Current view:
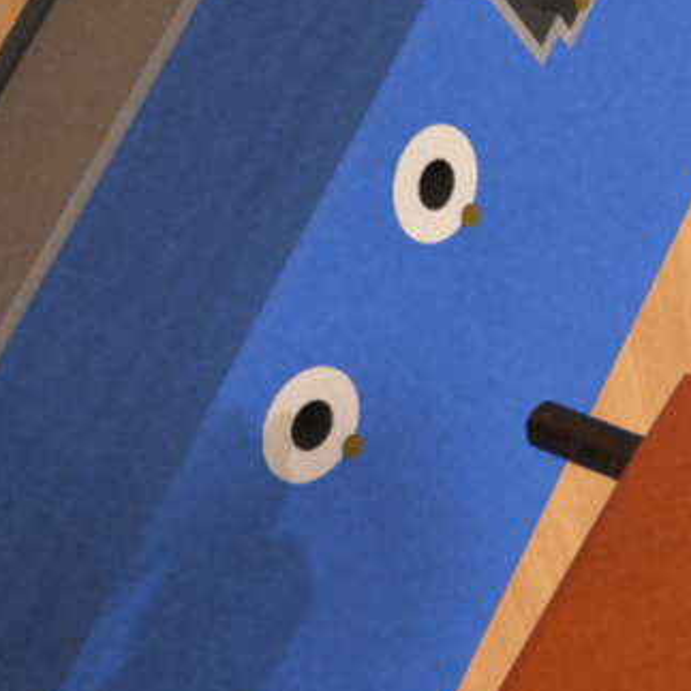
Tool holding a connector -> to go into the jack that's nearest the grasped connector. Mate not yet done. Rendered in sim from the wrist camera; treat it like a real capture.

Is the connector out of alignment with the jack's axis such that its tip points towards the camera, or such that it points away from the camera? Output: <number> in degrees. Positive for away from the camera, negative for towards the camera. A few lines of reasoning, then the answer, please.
Tip at (537, 422)
10 mm back along its center line: (653, 468)
If it were straight, that would be at (656, 468)
The difference has a component of 2.8 px towards the camera
At about 7.02 px/mm, that's 2.8 / 7.02 = 0.4 mm
Its back end leans asin(0.4 / 10) = 2° that way, so its tip points away from the camera
=> 2
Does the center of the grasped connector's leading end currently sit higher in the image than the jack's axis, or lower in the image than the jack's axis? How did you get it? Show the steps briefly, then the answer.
Tip at (537, 422), jack at (312, 425)
Gap along the axis ≈ 20.1 mm
Pushed straight in, it lands at (322, 338)
Its miss has a component of 84.1 px up in the image
Scale that way ≈ 13.18 px/mm
Offset = 84.1 / 13.18 = 6.4 mm
=> higher
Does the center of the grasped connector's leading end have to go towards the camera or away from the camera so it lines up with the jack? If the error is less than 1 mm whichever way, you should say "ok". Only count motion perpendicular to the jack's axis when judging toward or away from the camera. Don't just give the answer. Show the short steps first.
Tip at (537, 422), jack at (312, 425)
Gap along the axis ≈ 20.1 mm
Pushed straight in, it lands at (322, 338)
Its miss has a component of 24.4 px towards the camera
Scale that way ≈ 9.57 px/mm
Offset = 24.4 / 9.57 = 2.5 mm
=> away
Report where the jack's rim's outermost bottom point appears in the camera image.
(301, 450)
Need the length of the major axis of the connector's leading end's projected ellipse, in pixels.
35
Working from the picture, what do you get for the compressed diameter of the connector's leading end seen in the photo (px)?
21
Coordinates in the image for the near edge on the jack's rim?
(293, 418)
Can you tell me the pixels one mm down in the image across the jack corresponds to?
13.1
